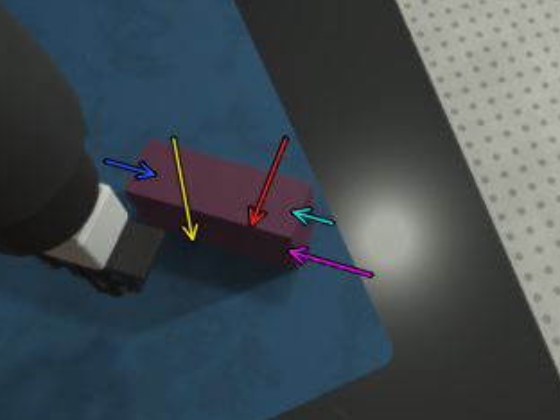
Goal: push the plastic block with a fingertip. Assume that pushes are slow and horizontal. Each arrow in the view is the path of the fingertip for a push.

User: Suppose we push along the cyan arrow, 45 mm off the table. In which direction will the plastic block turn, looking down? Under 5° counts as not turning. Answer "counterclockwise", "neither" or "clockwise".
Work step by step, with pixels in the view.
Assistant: The push goes from (332, 223) to (294, 212).
In the view, it goes mostly left.
The center of mass is at (224, 204). Projected to the push's height, it's at (219, 191).
The push's line passes through the center of mass.
Pushing left, through the center of mass, slides it with almost no turn.
Answer: neither
